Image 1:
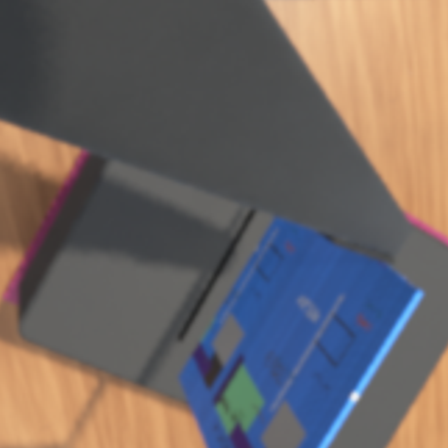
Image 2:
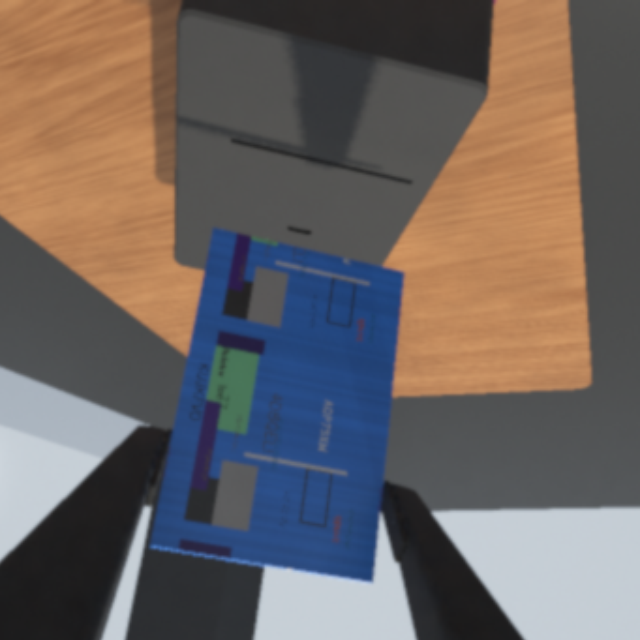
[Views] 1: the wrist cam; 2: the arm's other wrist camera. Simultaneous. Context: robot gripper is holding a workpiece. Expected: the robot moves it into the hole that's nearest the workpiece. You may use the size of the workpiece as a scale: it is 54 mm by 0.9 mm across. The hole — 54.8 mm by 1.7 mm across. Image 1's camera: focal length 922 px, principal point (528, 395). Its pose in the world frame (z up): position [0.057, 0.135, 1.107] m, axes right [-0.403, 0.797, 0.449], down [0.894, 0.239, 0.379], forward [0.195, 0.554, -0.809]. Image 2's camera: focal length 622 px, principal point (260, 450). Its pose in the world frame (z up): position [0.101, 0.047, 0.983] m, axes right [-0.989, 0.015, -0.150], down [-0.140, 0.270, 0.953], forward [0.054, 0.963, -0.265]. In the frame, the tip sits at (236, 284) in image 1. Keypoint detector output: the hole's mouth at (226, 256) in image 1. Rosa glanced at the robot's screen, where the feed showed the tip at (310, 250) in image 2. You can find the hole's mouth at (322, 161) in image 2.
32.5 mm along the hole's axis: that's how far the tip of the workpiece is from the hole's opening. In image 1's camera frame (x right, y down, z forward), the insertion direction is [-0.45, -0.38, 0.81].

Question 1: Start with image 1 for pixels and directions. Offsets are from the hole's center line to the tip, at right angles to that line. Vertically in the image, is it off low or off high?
High
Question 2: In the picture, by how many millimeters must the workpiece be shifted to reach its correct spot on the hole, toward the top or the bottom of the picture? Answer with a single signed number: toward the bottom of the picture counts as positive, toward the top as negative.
+2 mm
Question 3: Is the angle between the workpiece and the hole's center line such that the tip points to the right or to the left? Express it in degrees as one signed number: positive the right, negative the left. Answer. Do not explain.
0
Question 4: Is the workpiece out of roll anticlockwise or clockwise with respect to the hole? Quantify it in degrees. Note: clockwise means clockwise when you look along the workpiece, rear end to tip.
clockwise, 1°
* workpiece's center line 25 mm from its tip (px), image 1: (258, 316)
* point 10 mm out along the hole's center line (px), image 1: (233, 266)
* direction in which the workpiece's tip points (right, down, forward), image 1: [-0.45, -0.38, 0.81]
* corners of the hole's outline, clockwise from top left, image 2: (233, 138), (411, 180), (408, 184), (232, 143)
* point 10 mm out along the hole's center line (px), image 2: (318, 190)
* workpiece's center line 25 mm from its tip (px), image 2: (298, 333)
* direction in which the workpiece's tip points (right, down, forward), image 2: [0.15, -0.95, 0.26]
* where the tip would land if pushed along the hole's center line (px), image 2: (325, 152)
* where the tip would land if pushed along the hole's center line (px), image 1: (213, 251)
